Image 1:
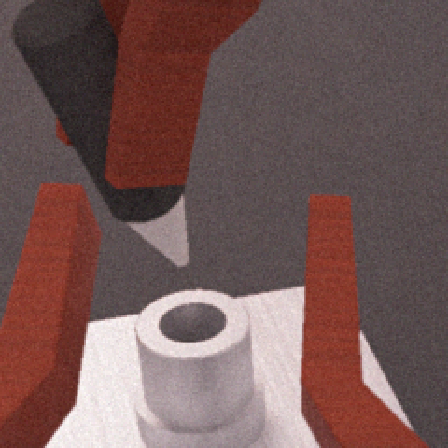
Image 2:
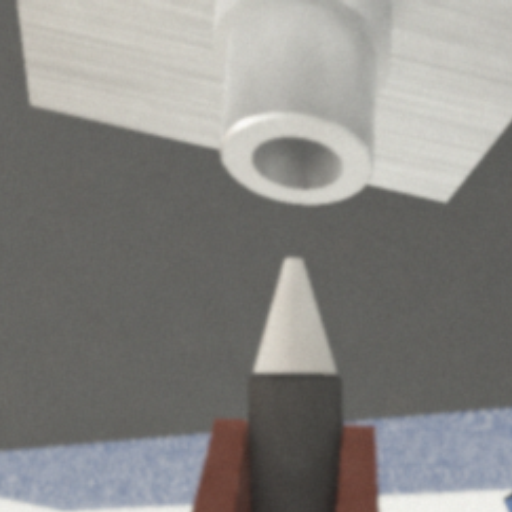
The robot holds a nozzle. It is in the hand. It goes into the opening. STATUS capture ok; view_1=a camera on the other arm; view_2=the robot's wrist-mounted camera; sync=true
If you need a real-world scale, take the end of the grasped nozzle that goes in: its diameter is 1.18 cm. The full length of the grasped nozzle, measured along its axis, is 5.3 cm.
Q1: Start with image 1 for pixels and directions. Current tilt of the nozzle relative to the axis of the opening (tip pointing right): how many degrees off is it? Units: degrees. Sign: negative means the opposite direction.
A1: 16

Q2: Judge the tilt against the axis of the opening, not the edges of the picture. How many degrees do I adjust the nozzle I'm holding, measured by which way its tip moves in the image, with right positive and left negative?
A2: -16°

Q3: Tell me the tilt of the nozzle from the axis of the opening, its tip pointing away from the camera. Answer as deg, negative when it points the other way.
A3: 10

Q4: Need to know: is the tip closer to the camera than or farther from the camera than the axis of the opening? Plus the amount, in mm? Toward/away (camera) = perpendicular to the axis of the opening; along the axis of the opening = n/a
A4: Closer, 0.3 mm
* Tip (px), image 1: (182, 261)
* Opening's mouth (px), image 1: (192, 322)
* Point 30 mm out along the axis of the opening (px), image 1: (178, 182)
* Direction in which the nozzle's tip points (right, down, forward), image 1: [0.23, 0.65, 0.72]
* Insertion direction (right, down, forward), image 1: [-0.01, 0.81, 0.58]
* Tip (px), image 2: (293, 259)
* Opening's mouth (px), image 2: (297, 164)
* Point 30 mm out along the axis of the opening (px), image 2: (287, 365)
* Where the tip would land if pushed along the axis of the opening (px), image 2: (298, 167)
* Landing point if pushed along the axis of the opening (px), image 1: (188, 323)

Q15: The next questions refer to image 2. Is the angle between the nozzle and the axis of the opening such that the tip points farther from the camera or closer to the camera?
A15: Closer

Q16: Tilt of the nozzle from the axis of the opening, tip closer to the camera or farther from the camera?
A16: Closer

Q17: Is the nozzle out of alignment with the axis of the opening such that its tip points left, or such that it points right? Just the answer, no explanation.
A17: Left
